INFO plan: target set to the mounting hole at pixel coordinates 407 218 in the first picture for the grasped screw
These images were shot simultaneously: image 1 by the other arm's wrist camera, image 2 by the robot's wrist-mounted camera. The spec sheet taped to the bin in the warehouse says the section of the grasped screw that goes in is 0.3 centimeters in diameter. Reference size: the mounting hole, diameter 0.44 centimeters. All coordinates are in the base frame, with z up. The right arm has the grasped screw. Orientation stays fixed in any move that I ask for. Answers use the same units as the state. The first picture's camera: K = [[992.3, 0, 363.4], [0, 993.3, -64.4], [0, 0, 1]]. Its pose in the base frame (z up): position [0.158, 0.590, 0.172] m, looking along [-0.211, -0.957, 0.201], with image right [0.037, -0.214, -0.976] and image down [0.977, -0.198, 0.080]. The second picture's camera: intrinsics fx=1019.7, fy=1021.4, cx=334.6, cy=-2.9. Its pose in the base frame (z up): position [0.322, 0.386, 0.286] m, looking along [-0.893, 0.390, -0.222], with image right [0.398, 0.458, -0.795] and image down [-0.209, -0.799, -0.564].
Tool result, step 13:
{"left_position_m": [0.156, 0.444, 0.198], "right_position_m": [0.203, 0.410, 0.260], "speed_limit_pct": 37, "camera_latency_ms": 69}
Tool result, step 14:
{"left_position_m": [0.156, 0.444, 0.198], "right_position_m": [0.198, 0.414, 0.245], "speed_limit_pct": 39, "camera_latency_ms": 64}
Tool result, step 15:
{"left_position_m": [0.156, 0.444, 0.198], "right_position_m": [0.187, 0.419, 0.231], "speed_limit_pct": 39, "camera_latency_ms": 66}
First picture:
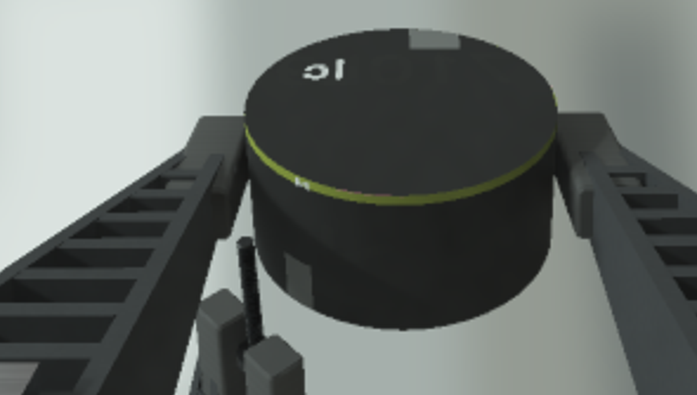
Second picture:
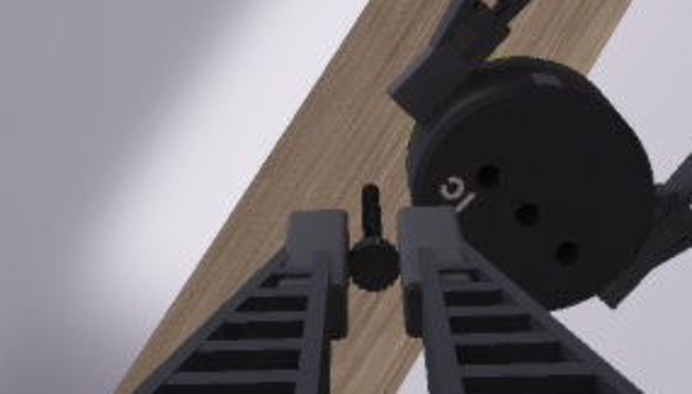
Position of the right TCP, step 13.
[0.203, 0.410, 0.260]
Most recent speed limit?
39%
